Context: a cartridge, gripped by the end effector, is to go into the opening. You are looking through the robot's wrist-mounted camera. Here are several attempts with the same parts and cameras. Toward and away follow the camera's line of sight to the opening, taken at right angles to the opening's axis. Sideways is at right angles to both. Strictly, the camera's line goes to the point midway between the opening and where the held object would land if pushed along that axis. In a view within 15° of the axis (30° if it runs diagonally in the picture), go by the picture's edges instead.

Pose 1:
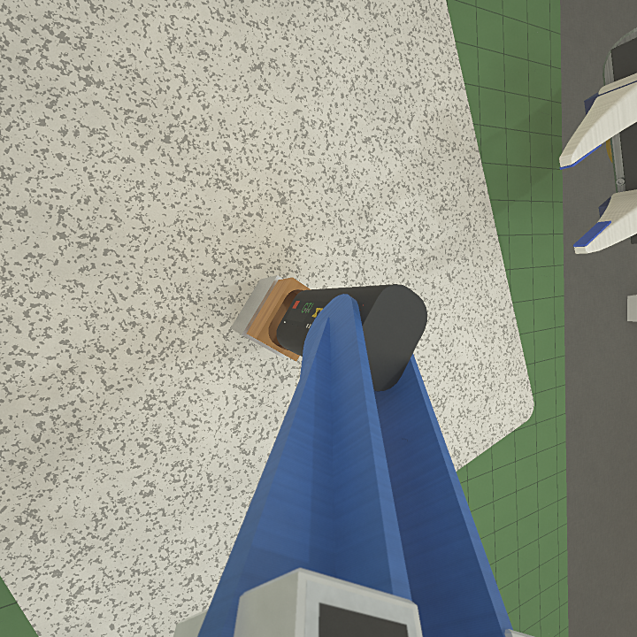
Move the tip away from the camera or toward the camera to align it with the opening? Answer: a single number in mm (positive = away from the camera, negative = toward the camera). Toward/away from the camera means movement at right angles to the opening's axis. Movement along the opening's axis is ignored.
0
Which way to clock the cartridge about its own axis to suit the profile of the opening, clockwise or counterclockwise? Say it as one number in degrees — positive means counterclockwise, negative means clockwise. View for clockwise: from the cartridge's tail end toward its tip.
0
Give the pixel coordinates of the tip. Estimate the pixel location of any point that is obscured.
(302, 321)
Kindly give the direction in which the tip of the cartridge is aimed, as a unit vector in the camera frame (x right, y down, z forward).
[-0.39, -0.06, 0.92]

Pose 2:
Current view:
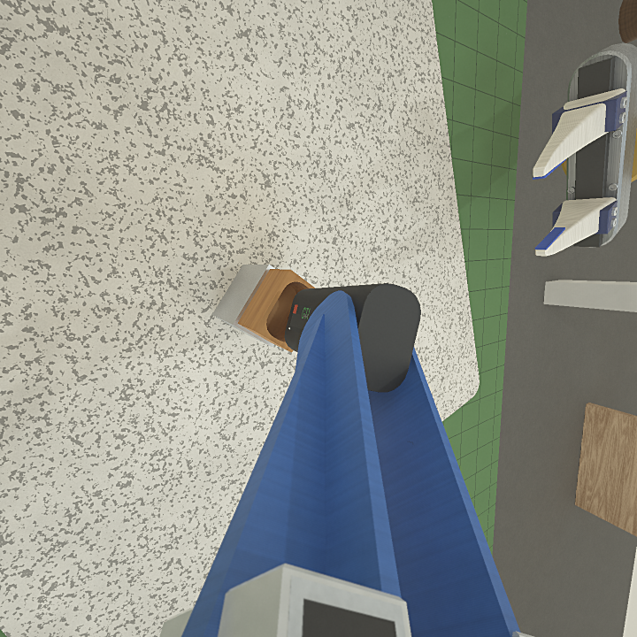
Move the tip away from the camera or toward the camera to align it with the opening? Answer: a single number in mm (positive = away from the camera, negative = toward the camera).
-1
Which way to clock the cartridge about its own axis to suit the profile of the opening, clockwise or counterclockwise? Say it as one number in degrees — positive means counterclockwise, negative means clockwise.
-17
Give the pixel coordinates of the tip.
(307, 321)
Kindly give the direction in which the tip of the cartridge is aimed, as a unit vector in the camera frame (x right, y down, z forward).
[-0.34, -0.06, 0.94]

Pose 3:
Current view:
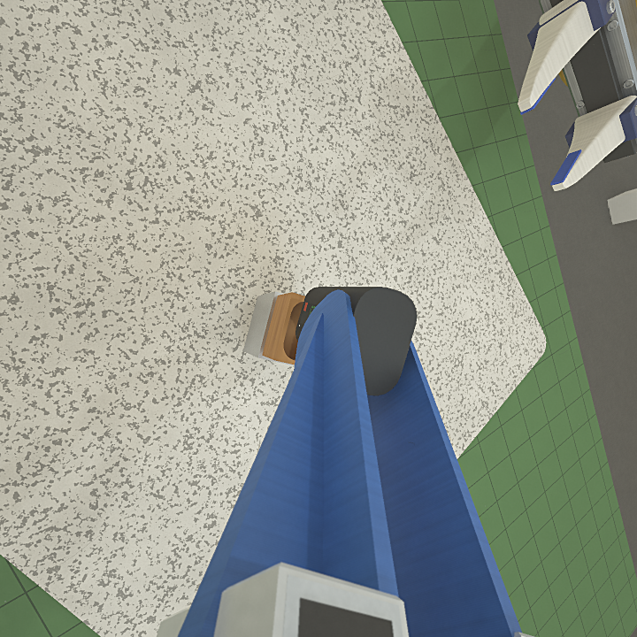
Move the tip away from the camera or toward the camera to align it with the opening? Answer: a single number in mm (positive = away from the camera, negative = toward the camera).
-1
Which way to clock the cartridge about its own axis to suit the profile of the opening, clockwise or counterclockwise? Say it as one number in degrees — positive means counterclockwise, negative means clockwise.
0
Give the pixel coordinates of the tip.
(318, 318)
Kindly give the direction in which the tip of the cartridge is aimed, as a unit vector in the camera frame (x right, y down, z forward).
[-0.23, -0.09, 0.97]

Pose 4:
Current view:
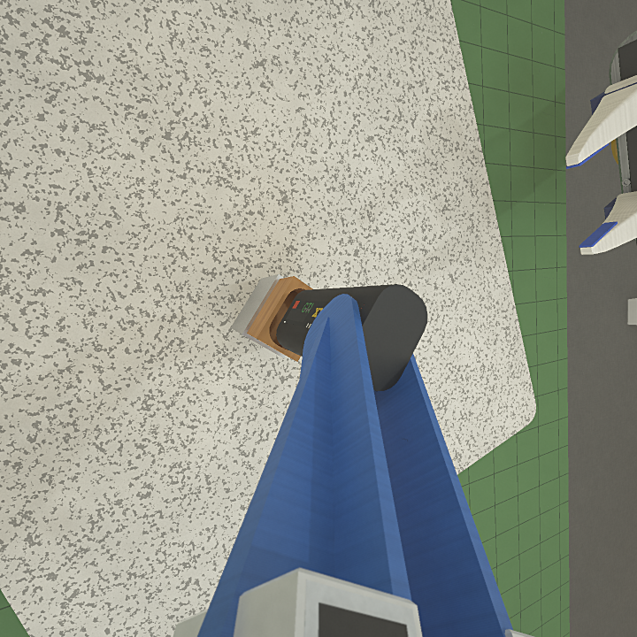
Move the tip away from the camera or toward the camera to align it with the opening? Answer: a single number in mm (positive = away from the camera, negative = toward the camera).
0
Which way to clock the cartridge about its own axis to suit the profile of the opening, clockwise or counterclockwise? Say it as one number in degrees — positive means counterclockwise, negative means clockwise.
0
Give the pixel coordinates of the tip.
(302, 321)
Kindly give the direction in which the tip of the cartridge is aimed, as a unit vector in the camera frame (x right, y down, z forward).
[-0.39, -0.06, 0.92]

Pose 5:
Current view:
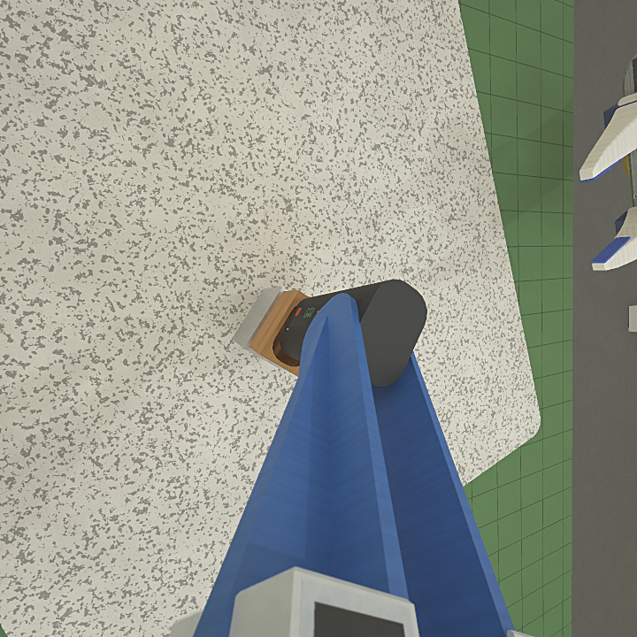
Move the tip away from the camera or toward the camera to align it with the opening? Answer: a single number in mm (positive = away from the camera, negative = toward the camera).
-1
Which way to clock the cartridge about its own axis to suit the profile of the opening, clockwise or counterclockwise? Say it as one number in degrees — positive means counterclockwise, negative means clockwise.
-1
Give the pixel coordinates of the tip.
(306, 329)
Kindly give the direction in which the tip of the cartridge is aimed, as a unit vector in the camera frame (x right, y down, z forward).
[-0.36, 0.02, 0.93]

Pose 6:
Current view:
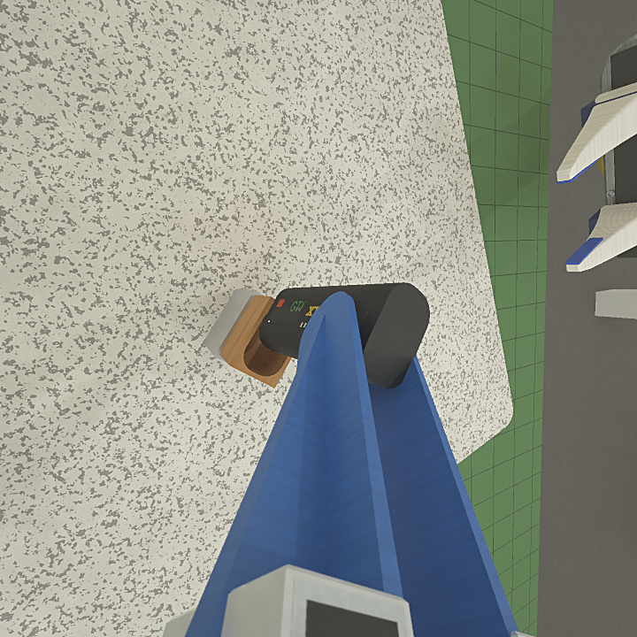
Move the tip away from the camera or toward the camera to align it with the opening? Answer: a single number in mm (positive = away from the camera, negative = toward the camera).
-1
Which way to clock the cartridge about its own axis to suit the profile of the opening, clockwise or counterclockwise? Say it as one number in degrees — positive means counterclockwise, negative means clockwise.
0
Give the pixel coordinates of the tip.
(285, 320)
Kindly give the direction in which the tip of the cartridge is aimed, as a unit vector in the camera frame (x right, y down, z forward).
[-0.54, -0.05, 0.84]

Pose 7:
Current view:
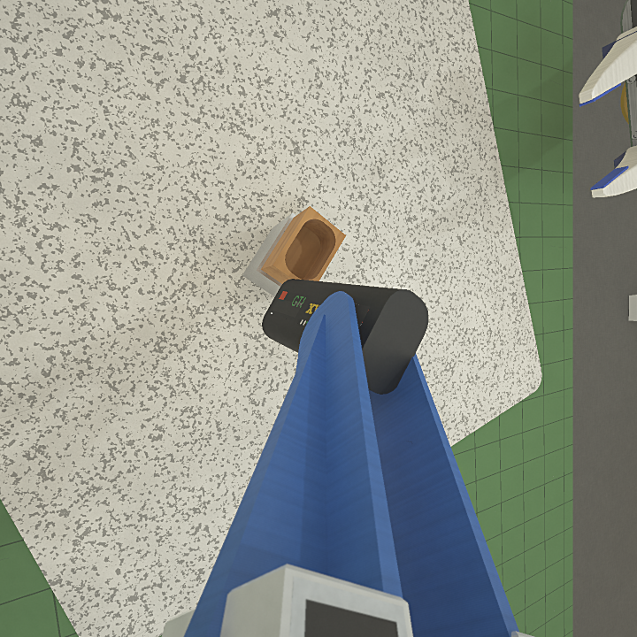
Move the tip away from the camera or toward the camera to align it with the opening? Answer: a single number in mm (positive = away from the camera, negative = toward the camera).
19
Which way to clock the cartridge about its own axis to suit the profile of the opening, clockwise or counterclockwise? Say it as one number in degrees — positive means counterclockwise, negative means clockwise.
-2
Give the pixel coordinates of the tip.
(288, 311)
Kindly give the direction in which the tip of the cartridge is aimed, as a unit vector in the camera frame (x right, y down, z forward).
[-0.50, -0.14, 0.85]
